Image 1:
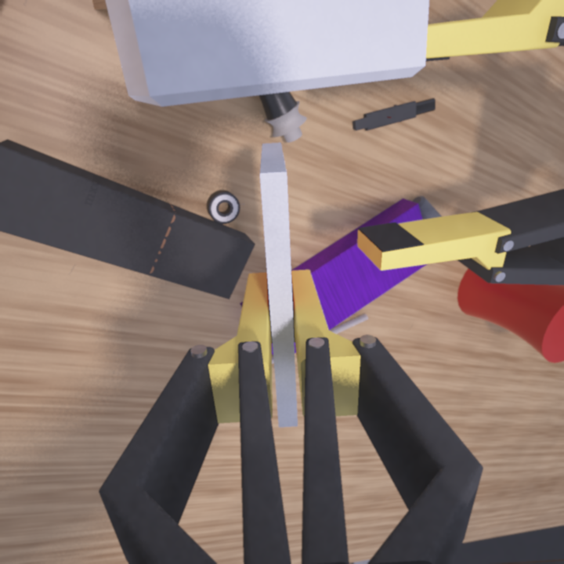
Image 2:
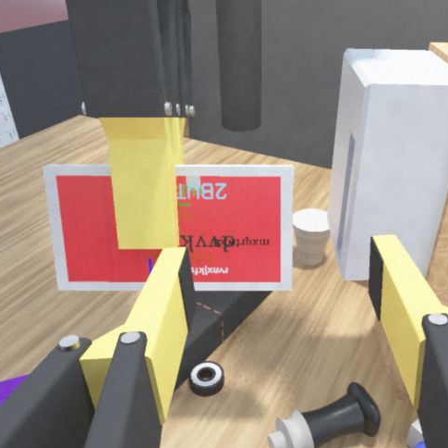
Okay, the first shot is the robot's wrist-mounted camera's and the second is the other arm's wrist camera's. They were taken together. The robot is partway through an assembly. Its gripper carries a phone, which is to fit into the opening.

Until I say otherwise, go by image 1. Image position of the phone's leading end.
(272, 155)
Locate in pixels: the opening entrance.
(277, 86)
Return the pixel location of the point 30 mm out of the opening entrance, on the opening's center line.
(286, 187)
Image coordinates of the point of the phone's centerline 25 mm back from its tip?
(276, 223)
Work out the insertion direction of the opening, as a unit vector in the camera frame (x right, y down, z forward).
[-0.09, -0.89, -0.45]
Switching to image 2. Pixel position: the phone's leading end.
(292, 228)
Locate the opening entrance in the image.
(344, 200)
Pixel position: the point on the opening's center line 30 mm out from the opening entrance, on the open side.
(273, 199)
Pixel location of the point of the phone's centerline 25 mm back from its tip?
(234, 228)
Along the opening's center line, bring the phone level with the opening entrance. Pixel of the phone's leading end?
(341, 229)
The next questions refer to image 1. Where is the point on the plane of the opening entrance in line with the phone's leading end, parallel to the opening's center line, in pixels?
(265, 86)
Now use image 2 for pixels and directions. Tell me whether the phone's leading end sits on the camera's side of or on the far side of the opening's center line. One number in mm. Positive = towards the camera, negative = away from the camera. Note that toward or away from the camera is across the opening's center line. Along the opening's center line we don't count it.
-6.3
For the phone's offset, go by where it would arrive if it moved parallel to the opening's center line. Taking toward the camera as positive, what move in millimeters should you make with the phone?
6.3 mm
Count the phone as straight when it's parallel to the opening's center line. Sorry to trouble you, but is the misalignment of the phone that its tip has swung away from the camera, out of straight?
No
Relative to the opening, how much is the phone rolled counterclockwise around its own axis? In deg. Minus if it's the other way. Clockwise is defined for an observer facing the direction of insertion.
+19.6
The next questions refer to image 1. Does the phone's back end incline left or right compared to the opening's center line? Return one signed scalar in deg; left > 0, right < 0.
+2.6
